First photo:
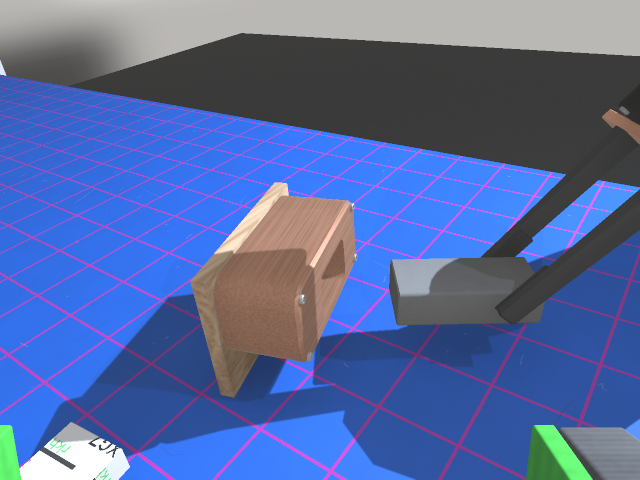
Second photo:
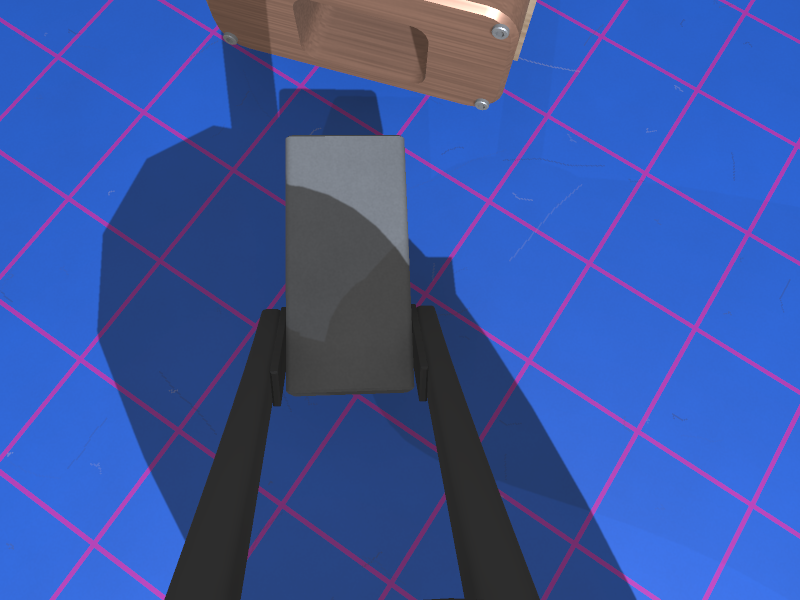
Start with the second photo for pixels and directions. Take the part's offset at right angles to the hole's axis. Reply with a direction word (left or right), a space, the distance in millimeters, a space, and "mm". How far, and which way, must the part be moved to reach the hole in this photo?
left 5.9 mm
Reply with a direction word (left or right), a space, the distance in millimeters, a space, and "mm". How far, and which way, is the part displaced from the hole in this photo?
right 5.9 mm
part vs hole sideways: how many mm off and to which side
5.9 mm, right
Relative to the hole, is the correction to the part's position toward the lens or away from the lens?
Toward the lens
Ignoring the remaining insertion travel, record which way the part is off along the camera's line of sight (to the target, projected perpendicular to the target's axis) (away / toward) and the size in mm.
Away, 6.4 mm
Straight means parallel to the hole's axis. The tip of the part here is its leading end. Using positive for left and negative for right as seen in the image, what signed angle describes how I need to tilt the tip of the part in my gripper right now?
-18.4°
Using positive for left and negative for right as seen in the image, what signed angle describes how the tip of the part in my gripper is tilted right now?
18.4°
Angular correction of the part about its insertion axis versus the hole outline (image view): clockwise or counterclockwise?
counterclockwise
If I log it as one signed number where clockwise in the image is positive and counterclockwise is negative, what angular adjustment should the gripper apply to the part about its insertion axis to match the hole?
-3.6°
